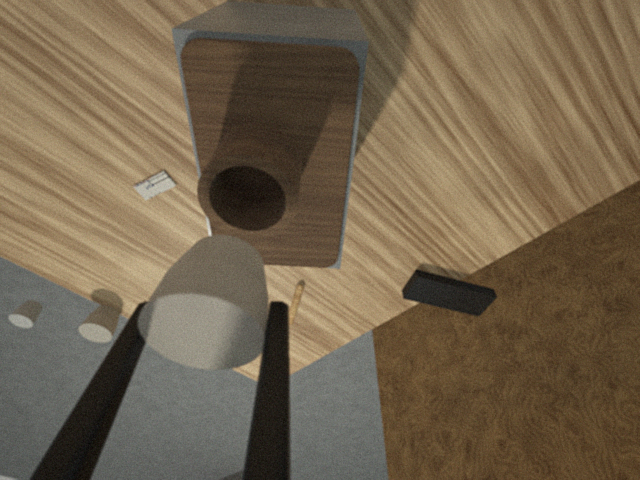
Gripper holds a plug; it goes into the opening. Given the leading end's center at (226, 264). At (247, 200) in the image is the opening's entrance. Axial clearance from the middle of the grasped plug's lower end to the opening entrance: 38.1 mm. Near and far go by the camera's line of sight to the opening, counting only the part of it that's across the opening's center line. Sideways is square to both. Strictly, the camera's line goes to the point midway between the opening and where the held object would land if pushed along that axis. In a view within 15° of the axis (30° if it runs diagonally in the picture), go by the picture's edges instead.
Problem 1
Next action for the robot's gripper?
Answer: It's lined up and straight, so push it straight in.
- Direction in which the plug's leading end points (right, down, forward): [0.03, -0.63, 0.78]
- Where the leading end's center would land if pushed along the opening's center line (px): (247, 200)
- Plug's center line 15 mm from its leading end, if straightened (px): (215, 298)
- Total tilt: 0°
